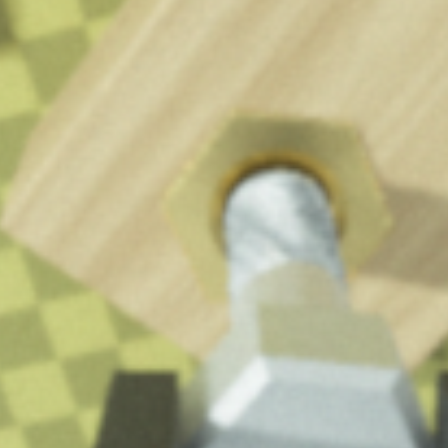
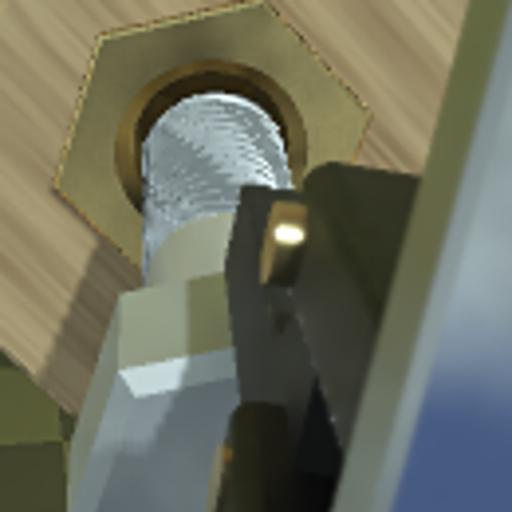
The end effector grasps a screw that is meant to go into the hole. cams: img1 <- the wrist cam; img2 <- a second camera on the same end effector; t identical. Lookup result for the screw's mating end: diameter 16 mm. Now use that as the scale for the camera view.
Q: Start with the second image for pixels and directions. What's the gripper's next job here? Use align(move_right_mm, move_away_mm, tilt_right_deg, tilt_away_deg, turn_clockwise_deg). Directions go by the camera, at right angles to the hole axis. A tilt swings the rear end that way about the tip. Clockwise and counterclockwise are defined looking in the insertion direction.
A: align(-0.2, -0.1, 0, 0, 0)
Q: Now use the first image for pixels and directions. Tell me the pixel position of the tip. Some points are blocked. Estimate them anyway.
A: (278, 219)
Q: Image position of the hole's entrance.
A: (278, 216)
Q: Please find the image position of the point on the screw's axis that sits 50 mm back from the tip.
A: (299, 374)
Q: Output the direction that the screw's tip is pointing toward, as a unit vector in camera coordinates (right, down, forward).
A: [0.00, -0.46, 0.89]
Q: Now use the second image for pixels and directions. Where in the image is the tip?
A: (213, 158)
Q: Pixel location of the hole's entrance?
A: (211, 152)
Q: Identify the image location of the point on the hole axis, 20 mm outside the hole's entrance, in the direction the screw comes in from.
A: (218, 223)
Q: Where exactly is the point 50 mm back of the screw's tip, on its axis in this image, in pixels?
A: (235, 368)
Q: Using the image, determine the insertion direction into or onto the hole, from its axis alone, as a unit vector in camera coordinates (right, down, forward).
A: [0.01, -0.45, 0.89]
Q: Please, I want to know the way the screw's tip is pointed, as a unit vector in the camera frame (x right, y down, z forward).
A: [0.01, -0.45, 0.89]
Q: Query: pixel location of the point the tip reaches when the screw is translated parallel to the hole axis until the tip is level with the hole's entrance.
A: (213, 153)
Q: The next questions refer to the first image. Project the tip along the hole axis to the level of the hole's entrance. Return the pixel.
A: (278, 215)
